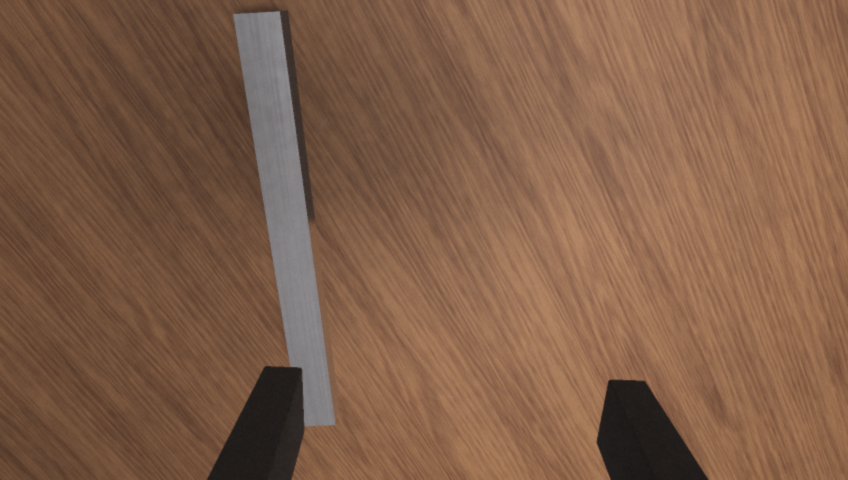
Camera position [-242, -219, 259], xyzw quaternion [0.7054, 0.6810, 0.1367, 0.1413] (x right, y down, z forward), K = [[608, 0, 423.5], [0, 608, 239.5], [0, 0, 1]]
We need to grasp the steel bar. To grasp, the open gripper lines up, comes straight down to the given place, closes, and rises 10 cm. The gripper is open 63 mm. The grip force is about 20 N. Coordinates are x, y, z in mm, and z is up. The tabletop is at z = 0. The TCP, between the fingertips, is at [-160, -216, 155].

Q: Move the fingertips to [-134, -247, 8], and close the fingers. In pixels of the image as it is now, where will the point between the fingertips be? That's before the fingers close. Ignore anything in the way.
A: [370, 249]

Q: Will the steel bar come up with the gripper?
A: No

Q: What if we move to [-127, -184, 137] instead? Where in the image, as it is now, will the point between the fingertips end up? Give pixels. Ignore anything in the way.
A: [576, 464]

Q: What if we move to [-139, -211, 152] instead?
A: [476, 474]

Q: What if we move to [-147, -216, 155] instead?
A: [454, 455]

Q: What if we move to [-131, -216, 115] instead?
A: [448, 399]

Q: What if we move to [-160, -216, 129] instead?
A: [448, 340]

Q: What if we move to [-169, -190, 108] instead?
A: [539, 269]

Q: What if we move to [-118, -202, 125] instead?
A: [499, 459]

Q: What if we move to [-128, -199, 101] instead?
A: [500, 380]
